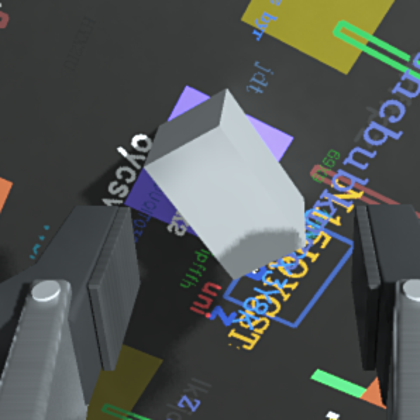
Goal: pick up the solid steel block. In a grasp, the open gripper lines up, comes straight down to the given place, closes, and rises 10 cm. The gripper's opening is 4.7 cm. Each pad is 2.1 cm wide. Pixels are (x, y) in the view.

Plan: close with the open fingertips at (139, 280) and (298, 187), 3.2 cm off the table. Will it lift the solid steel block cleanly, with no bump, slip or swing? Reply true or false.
false
